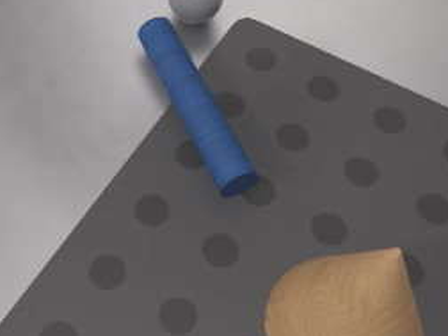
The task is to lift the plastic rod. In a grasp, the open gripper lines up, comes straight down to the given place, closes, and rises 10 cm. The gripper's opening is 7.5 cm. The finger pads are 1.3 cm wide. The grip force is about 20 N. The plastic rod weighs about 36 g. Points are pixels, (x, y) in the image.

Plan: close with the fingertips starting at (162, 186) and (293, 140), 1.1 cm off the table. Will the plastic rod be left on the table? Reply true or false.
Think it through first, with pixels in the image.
Way in: clear.
The fingers overlap it by 1.0 cm from their tips.
Width at the pads: 2.0 cm
Once gripped, the pads press on it about 5° from head-on.
Weight: about 36 g
Center of mass: (193, 101), 4.3 cm horizontally from the middle of where it's gripped
The pads can hold that.
Answer: false
